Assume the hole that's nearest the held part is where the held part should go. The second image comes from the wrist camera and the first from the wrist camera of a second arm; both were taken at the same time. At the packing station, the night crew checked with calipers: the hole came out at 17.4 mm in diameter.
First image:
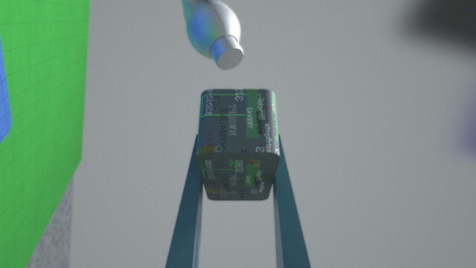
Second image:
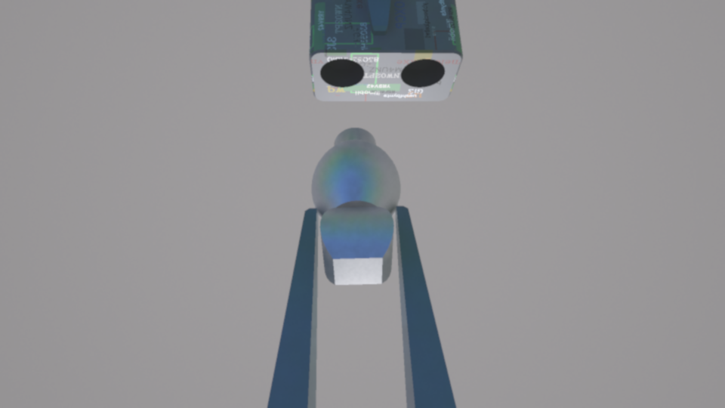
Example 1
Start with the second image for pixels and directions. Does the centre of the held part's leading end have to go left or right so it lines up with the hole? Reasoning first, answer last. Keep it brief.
Tip at (355, 144), hole at (342, 73)
Gap along the axis ≈ 32.1 mm
Pushed straight in, it lands at (353, 72)
Its miss has a component of 11.4 px right
Scale that way ≈ 2.55 px/mm
Offset = 11.4 / 2.55 = 4.5 mm
So: Left

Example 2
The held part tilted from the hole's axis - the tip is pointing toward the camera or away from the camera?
Away
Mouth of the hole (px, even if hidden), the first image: (230, 105)
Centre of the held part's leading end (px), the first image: (230, 59)
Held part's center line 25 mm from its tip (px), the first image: (212, 28)
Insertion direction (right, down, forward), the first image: [0.00, 0.87, -0.50]
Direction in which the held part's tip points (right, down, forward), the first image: [0.41, 0.79, -0.45]
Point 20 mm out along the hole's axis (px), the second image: (342, 117)
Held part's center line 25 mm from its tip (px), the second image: (356, 189)
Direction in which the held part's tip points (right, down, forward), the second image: [-0.03, -0.69, 0.73]
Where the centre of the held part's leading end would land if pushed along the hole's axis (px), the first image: (229, 110)
